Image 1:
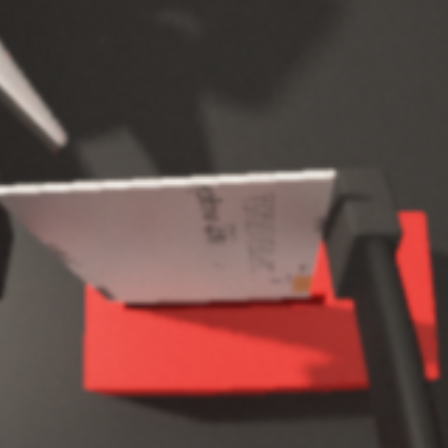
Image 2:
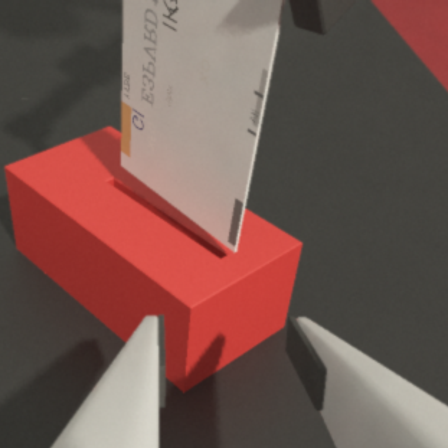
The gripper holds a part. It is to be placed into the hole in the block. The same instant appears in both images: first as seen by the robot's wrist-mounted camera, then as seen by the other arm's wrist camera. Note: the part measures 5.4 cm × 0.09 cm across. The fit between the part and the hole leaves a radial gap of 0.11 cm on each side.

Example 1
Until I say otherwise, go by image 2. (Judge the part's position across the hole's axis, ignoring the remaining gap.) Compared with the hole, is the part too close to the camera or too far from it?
Too close

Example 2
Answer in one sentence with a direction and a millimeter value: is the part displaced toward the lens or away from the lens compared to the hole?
It is displaced 3.9 mm toward the lens.

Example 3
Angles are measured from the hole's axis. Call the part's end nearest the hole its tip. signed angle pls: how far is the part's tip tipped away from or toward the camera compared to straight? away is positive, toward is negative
+5°

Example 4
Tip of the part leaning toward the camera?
No

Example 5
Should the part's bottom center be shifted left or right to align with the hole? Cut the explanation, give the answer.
left

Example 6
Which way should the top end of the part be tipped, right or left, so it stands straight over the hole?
It should be tipped left.
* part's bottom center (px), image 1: [207, 298]
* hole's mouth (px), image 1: [227, 301]
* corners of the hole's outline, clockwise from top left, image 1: [124, 297], [328, 293], [328, 304], [124, 309]
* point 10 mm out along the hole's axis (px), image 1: [227, 295]
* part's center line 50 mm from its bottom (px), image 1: [184, 247]
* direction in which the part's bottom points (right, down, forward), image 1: [0.14, 0.38, 0.91]
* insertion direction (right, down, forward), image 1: [0.06, 0.35, 0.94]
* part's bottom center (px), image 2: [175, 206]
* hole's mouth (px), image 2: [163, 214]
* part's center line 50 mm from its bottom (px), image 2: [189, 52]
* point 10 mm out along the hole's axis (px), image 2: [164, 188]
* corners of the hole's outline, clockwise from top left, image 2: [106, 180], [113, 177], [227, 253], [220, 257]
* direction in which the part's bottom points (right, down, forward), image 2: [-0.04, 0.64, 0.77]
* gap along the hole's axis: 6.0 mm
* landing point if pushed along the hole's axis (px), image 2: [174, 222]
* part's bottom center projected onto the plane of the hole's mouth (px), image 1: [207, 302]

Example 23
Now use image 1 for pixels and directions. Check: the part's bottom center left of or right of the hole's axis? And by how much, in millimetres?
left, 5.4 mm

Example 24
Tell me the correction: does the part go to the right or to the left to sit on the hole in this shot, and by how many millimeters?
To the right, 5.4 millimeters

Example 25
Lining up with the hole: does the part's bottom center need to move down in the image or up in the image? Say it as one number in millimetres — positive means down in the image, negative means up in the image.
-0.1
